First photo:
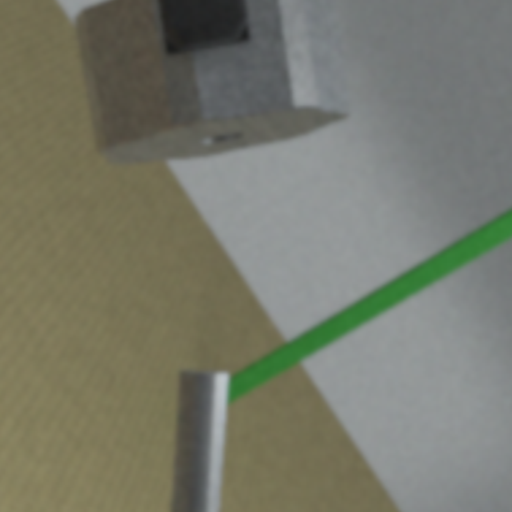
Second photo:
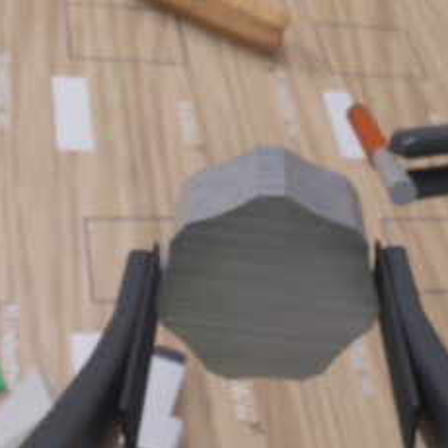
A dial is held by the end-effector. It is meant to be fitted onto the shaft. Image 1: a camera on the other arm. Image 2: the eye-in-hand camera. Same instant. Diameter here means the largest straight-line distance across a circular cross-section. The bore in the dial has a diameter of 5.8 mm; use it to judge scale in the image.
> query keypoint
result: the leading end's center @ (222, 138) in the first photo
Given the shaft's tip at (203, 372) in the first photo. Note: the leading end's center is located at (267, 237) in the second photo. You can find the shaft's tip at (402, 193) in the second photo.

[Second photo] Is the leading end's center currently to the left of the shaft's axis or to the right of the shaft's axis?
Left
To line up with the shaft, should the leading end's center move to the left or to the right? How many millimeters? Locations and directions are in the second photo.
Right, 26 mm
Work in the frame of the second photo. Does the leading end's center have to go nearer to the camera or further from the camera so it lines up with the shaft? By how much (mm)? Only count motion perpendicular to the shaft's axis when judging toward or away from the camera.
Further, 8 mm
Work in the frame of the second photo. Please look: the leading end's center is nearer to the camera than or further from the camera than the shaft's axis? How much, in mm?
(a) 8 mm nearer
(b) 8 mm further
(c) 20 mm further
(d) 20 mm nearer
a
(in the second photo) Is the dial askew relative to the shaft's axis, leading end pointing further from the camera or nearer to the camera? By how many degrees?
Nearer, 13°
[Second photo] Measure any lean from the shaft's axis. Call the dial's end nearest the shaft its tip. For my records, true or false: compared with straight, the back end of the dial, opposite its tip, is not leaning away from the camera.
False
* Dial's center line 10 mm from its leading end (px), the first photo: (210, 61)
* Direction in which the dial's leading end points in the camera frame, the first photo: [0.16, 0.98, 0.14]
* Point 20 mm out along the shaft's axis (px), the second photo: (419, 222)
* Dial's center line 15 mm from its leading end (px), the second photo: (268, 287)
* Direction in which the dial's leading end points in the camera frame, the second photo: [0.00, -0.46, 0.89]
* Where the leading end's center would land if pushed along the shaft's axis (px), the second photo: (267, 191)
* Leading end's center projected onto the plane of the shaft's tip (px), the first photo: (208, 363)
